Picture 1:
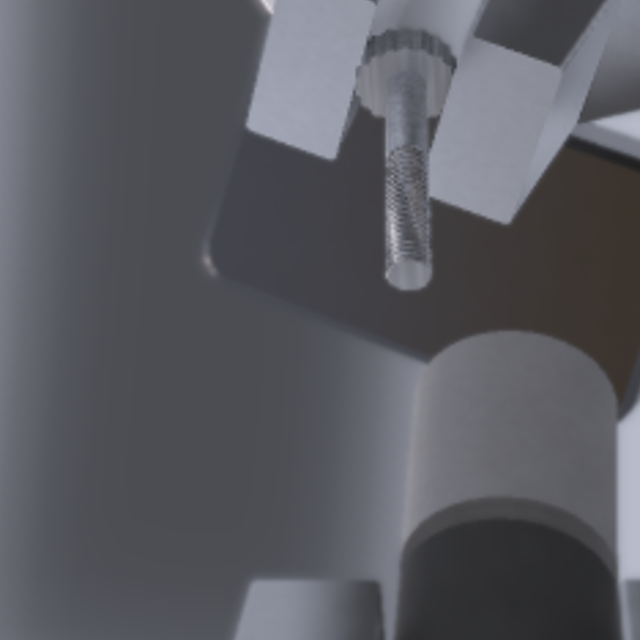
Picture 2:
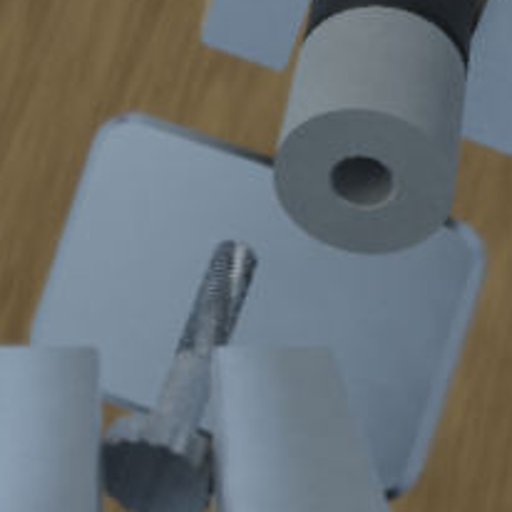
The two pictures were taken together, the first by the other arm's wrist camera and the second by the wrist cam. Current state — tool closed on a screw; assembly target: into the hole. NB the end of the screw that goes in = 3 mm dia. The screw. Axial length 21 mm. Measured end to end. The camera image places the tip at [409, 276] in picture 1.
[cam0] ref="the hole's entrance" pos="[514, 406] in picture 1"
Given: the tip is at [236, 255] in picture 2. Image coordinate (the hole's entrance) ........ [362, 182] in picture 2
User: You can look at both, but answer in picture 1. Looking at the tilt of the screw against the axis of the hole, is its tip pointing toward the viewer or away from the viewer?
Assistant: away
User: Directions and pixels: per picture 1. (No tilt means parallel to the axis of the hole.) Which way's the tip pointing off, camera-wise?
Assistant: Away from the camera.
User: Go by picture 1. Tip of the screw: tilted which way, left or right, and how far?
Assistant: 4° to the right
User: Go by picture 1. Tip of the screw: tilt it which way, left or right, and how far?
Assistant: 4° to the left
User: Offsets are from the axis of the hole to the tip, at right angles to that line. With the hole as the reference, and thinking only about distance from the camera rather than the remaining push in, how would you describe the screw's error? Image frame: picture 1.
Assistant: Closer to the camera than the target
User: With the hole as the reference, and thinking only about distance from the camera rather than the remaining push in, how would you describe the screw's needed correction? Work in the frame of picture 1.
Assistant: Further from the camera
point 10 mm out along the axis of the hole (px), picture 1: [519, 300]
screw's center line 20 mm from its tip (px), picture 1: [406, 70]
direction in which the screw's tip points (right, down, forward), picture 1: [-0.08, 0.67, -0.74]
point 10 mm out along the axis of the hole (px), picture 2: [347, 269]
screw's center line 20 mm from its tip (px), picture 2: [155, 474]
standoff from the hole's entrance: 10.0 mm
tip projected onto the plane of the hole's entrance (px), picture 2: [256, 170]
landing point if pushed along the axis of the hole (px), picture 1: [399, 380]
